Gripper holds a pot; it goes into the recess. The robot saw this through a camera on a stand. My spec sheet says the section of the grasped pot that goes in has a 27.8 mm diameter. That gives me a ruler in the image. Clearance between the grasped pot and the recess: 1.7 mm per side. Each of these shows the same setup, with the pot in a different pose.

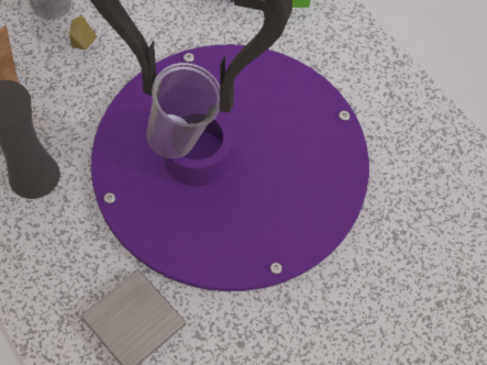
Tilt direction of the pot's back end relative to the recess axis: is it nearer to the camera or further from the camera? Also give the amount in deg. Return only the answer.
nearer, 5.2 degrees

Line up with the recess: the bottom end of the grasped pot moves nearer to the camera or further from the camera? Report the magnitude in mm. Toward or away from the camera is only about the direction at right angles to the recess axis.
further, 7 mm

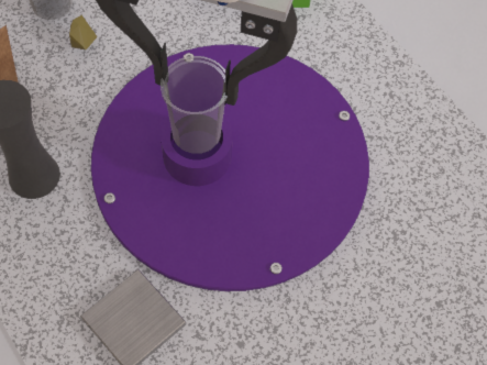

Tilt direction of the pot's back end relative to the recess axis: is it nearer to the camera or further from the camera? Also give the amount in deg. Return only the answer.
0.0 degrees

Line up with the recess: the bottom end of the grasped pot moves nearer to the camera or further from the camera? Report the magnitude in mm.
0 mm

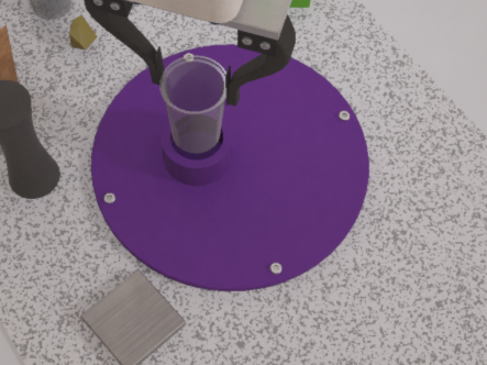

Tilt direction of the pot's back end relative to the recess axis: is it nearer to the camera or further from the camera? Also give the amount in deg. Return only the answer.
0.0 degrees

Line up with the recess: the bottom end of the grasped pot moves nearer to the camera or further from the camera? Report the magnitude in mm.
0 mm

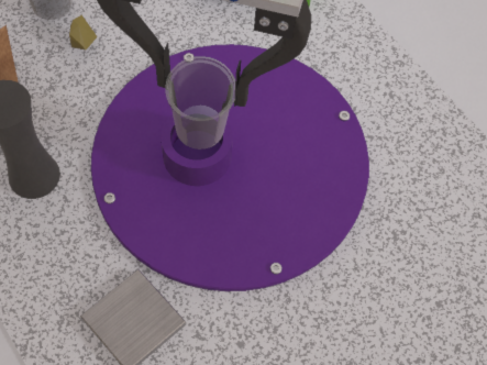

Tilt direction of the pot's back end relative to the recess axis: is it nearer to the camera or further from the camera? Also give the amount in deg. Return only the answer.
nearer, 7.7 degrees

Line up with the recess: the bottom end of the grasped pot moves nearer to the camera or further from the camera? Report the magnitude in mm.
0 mm

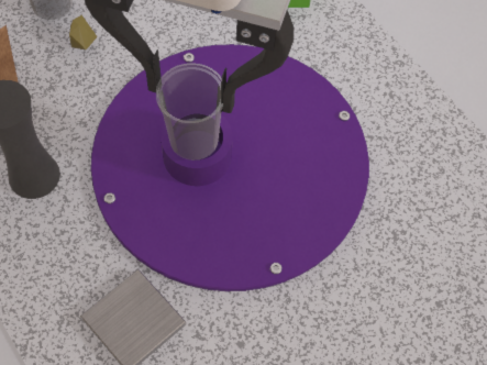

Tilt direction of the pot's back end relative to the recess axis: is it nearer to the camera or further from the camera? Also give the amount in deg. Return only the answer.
nearer, 1.2 degrees

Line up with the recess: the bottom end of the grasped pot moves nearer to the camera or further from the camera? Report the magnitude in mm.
further, 5 mm

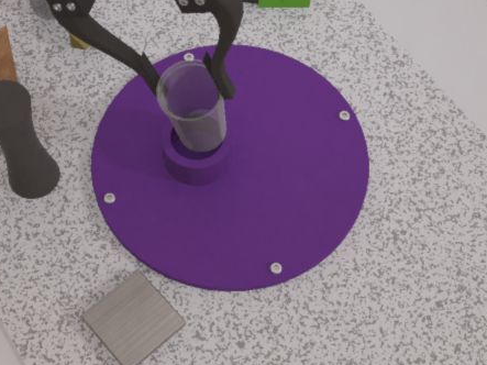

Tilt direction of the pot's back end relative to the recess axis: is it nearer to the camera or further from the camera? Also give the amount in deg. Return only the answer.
nearer, 5.1 degrees

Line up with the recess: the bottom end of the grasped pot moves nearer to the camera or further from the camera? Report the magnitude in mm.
nearer, 2 mm

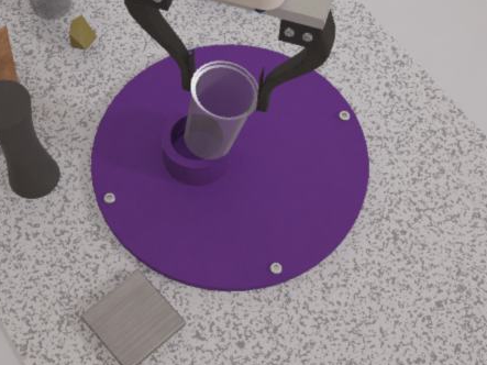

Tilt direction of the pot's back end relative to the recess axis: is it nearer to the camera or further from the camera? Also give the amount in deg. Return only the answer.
further, 1.0 degrees

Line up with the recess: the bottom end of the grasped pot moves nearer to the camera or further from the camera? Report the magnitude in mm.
further, 5 mm
